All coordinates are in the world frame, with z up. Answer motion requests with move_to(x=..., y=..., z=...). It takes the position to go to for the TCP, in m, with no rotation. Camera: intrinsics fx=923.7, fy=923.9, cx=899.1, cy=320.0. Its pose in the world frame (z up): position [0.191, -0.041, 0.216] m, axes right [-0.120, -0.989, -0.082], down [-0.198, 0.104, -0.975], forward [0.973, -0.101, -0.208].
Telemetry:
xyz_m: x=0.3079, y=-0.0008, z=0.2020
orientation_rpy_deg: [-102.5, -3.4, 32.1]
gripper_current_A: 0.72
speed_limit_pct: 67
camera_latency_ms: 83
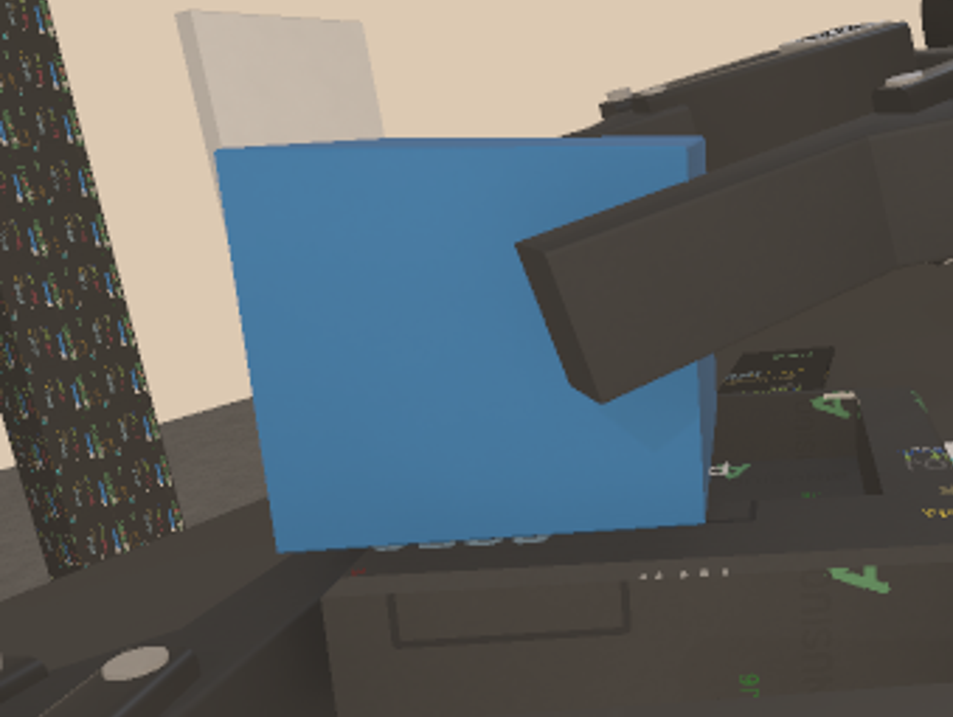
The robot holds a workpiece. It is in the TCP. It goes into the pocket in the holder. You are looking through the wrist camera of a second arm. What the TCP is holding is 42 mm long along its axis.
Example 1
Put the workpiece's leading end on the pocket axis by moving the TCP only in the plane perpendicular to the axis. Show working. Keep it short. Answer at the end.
Now at x=0.3079, y=-0.0008, z=0.2020
Move by x=0.0105, y=-0.0210, z=-0.0017
x: 0.3079 + 0.0105 = 0.3184
y: -0.0008 - 0.0210 = -0.0218
z: 0.2020 - 0.0017 = 0.2003
Final answer: move_to(x=0.3184, y=-0.0218, z=0.2003)

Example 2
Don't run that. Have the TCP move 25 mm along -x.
move_to(x=0.2829, y=-0.0008, z=0.2020)
